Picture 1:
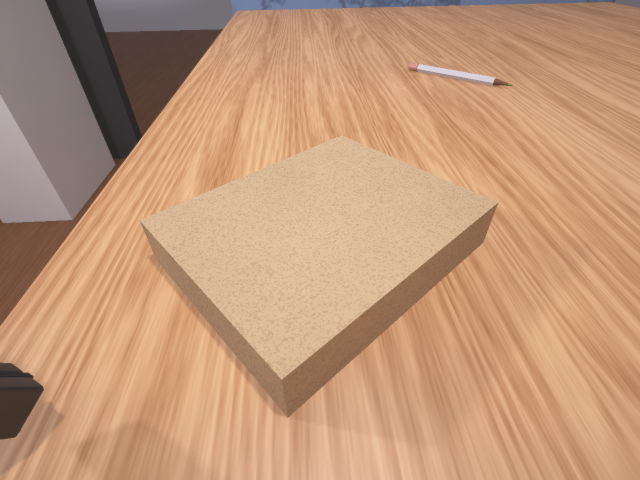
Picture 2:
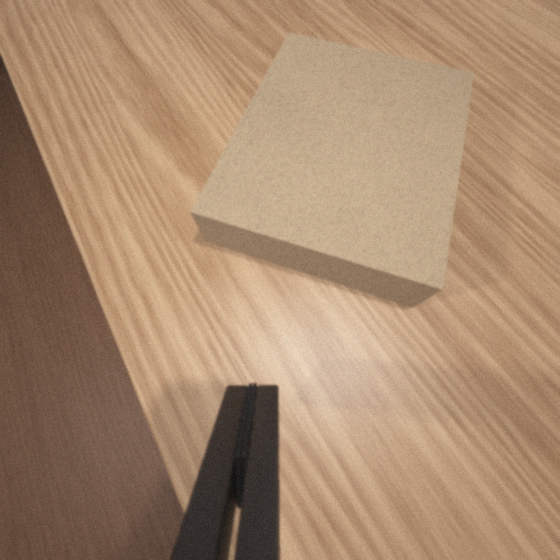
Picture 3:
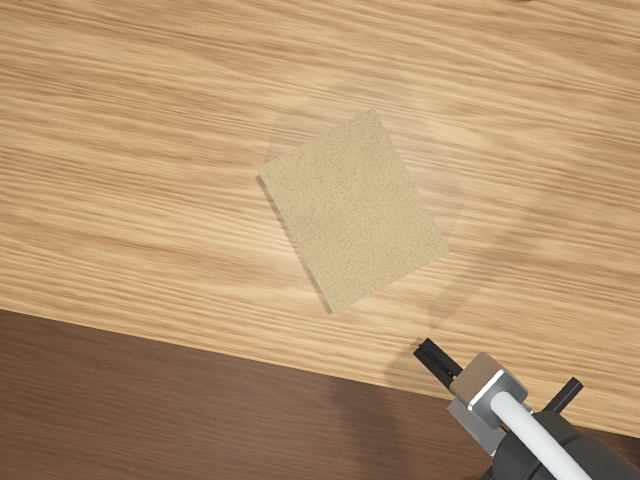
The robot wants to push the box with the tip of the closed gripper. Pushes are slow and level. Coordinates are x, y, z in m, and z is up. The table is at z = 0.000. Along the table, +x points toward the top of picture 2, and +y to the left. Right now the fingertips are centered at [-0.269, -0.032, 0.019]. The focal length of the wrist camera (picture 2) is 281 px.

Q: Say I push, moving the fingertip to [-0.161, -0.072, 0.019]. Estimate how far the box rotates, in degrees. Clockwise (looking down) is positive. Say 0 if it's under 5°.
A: 0
